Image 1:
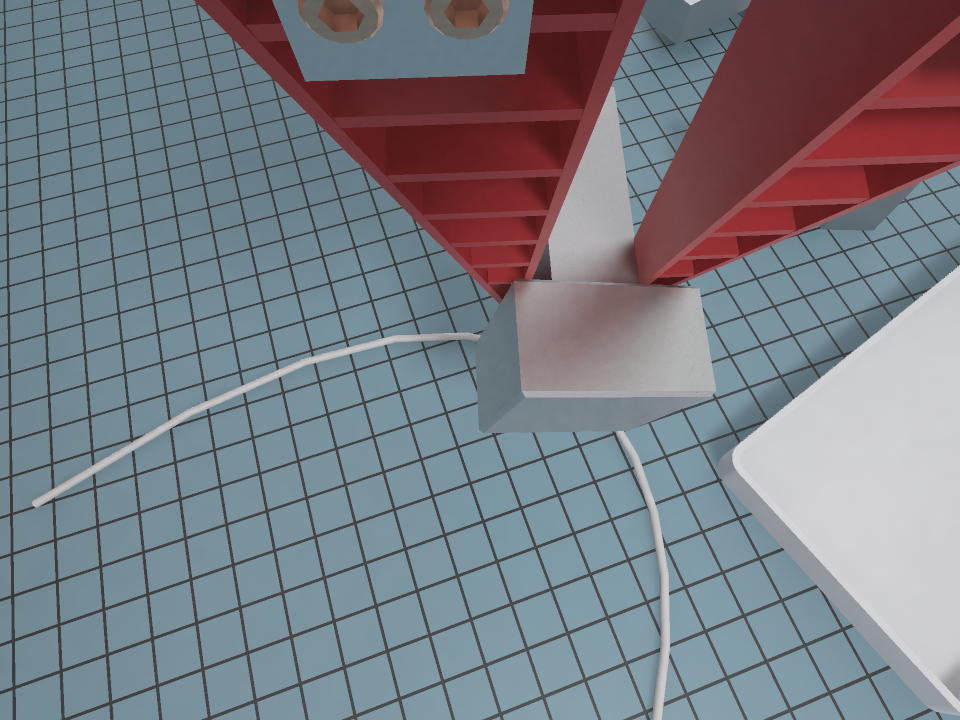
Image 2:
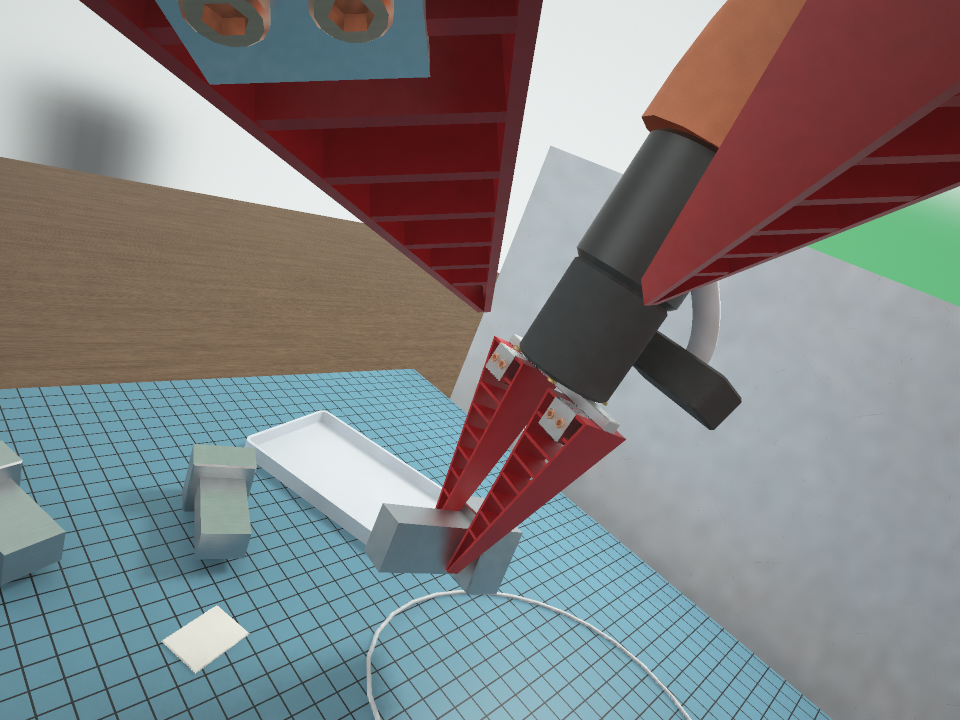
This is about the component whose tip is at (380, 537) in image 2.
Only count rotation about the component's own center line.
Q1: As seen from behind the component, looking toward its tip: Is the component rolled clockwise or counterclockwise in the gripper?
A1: Clockwise
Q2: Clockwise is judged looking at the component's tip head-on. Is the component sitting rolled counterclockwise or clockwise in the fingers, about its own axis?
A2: Counterclockwise
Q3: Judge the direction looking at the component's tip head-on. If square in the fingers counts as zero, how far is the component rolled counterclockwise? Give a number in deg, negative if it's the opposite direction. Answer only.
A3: 11
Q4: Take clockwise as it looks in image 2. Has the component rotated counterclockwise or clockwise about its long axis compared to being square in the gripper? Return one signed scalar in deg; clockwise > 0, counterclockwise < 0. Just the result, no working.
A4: -11
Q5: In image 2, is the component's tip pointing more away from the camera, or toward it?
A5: Toward
